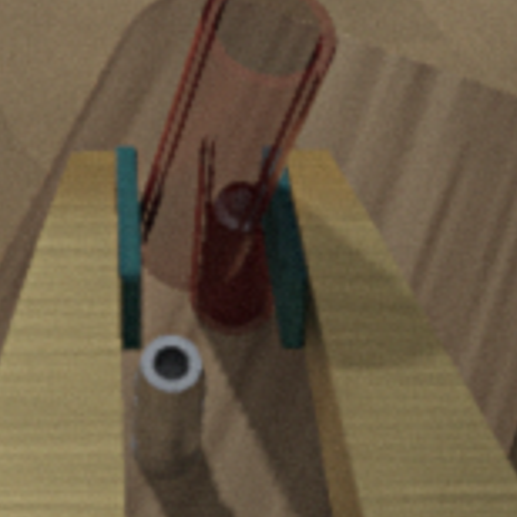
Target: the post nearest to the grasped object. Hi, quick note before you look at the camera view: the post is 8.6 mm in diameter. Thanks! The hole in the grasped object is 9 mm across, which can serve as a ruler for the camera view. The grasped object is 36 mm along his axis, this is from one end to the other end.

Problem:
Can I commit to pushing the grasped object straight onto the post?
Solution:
No. Tilt the grasped object's back end 9° to the left, pivoting on its bottom. Move the grasped object 0.9 mm to the left and 1.6 mm away from the viewer. Then slide it straight on.
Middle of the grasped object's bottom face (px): (188, 240)
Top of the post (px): (171, 363)
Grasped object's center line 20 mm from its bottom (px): (229, 133)
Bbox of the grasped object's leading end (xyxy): [131, 190, 244, 293]
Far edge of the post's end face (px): (173, 335)
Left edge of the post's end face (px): (141, 360)
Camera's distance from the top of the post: 20.1 cm
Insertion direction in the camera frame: [0.01, 0.62, 0.79]
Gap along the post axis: 32.4 mm
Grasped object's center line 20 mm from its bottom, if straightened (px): (195, 133)
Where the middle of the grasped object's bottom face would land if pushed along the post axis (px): (178, 377)
